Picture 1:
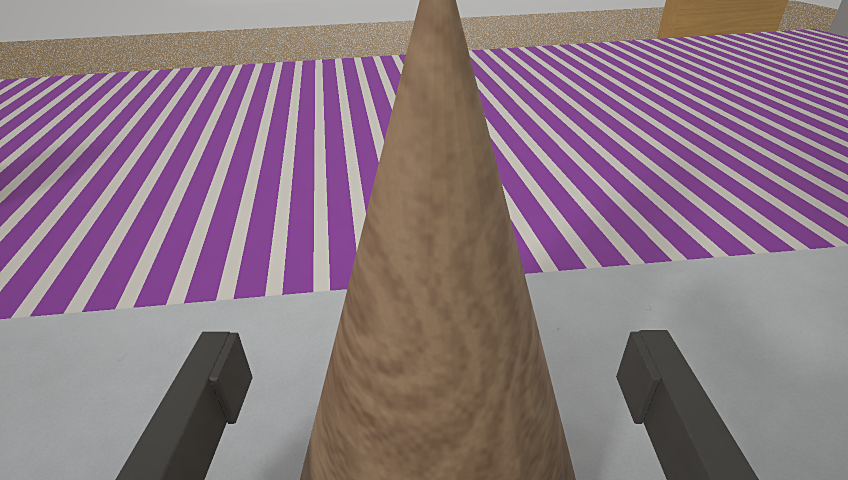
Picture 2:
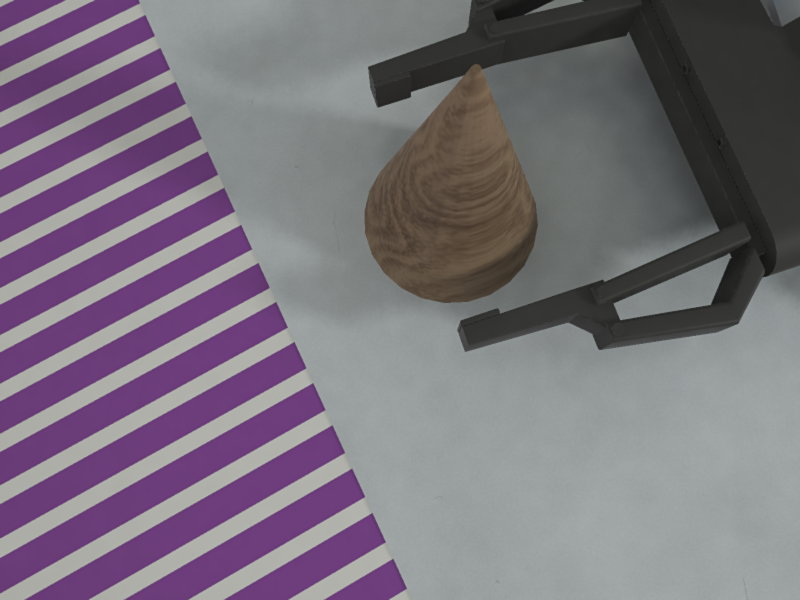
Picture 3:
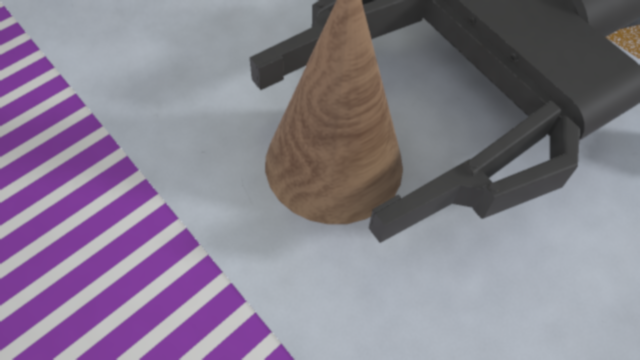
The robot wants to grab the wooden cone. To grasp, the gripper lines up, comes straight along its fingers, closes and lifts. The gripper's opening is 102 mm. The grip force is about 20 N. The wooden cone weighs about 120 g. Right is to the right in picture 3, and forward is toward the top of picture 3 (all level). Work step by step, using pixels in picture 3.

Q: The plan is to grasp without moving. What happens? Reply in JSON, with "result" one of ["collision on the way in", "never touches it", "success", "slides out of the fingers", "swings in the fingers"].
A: Open fingertips: (259, 80) and (369, 218)
Their height above the table: 32 mm
Way in: clear.
The fingers overlap it by 49 mm from their tips.
Width at the pads: 62 mm
Once gripped, the pads press on it about 15° from head-on.
Weight: about 120 g
Center of mass: (337, 128)
The pads can hold that.
Answer: {"result": "success"}
